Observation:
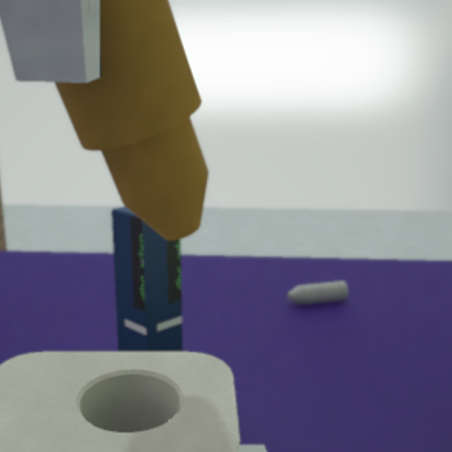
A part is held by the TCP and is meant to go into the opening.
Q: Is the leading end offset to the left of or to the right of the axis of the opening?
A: Right

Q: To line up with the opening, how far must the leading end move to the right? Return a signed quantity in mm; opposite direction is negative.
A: -7.2

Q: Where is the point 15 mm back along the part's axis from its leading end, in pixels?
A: (143, 127)

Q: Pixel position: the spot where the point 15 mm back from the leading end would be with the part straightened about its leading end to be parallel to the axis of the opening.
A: (181, 119)

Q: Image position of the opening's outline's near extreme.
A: (128, 430)

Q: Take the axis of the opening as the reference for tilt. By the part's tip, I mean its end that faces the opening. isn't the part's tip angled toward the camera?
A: no

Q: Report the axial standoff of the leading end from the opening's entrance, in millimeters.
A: 15.7

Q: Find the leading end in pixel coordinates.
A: (181, 230)

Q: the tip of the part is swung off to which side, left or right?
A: right

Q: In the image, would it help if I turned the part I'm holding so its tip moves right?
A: No

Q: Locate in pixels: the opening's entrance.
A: (129, 398)

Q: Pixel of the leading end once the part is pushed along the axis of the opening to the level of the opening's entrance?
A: (182, 331)

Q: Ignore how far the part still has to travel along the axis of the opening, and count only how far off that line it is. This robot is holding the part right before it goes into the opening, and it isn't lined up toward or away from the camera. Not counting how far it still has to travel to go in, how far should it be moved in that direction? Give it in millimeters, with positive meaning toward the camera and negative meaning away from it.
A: +16.5 mm

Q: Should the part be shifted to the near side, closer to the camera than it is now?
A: Yes
